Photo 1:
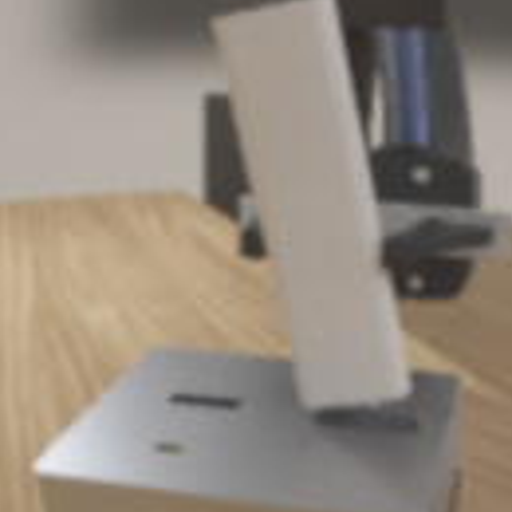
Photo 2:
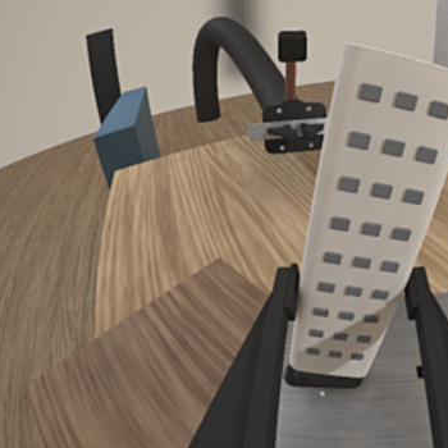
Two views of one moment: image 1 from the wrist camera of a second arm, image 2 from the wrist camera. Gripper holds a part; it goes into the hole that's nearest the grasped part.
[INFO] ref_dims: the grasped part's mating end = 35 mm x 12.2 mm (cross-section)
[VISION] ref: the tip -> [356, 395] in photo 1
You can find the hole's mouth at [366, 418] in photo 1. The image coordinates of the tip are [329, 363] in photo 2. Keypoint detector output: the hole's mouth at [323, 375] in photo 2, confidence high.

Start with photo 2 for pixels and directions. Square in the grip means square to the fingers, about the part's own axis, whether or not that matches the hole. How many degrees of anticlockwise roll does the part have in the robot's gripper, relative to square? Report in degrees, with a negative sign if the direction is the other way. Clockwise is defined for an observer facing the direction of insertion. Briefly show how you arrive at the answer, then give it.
Across its tip, its midline runs from [289, 358] to [367, 367]
Square in the fingers, that would run from [289, 357] to [367, 367]
So it's rolled about 1° anticlockwise
Final answer: 1

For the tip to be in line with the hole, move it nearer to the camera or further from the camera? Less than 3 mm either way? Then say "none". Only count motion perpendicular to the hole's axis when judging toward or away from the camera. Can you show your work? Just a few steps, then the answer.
Photo 2: tip at [329, 363], hole at [323, 375]
Photo 1: tip at [356, 395], hole at [366, 418]
Let g be the gap along the axis, d the offset away from photo 2's camera, and s the offset to the right in photo 2
s ≈ 3.3 mm
In photo 2 it looks 5.0 mm out along the axis: 0.52 g + 0.85 d - 0.02 s = 5.0
In photo 1 it looks 7.5 mm out along the axis: 0.88 g - 0.47 d + 0.02 s = 7.5
Solving: g = 8.8 mm, d = 0.6 mm
Final answer: none

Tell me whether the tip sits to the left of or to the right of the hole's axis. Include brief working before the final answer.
Tip at [329, 363], hole at [323, 375]
Gap along the axis ≈ 8.7 mm
Pushed straight in, it lands at [330, 373]
Its miss has a component of 7.1 px to the right
Scale that way ≈ 2.16 px/mm
Offset = 7.1 / 2.16 = 3.3 mm
Final answer: right

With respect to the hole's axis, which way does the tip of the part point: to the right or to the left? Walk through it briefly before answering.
Tip at [329, 363]
50 mm back along its center line: [351, 285]
If it were straight, that would be at [321, 282]
The difference has a component of 30.0 px to the right
At about 2.94 px/mm, that's 30.0 / 2.94 = 10.2 mm
Its tail end leans asin(10.2 / 50) = 12° that way, so its tip points to the left
Final answer: left
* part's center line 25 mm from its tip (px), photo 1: [340, 322]
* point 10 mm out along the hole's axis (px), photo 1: [366, 390]
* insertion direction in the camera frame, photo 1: [-0.01, 0.90, 0.44]
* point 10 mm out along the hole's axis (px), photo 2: [321, 364]
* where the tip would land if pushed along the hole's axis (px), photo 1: [356, 419]

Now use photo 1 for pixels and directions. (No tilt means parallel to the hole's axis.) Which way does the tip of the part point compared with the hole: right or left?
Right
